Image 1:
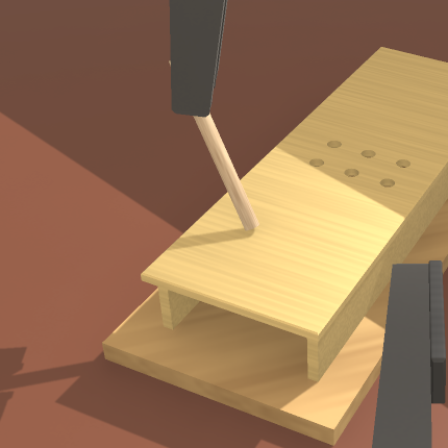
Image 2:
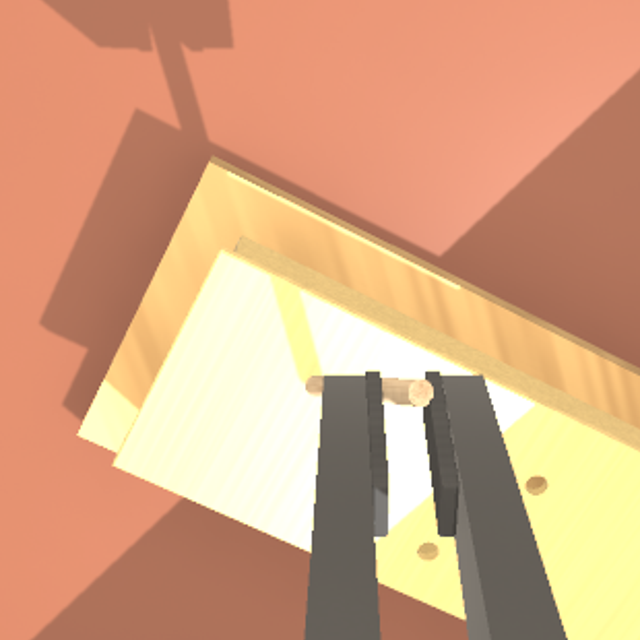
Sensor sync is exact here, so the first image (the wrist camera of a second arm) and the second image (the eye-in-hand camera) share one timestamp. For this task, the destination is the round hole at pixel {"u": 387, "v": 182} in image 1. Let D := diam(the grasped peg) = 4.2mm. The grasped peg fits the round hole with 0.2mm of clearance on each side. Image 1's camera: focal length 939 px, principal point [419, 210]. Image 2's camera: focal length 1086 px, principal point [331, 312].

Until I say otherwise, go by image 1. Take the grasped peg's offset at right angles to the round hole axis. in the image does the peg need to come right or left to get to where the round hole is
right
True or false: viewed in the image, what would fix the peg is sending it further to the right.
True
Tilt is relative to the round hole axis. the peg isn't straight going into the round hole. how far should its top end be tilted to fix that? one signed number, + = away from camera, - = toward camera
-22°
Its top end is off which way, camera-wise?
Away from the camera.
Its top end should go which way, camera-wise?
Toward the camera.
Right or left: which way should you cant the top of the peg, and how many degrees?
Right, 22 degrees
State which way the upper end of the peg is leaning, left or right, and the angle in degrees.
Left, 22 degrees
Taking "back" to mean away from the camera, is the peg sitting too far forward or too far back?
too far forward
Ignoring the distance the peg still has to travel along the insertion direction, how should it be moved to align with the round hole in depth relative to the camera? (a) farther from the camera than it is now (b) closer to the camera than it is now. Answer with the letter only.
a
